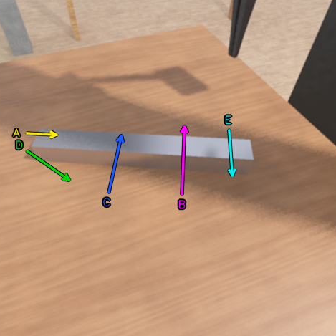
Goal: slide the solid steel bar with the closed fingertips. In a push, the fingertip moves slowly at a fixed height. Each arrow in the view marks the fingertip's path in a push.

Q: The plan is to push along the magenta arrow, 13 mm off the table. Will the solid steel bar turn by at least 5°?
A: Yes.
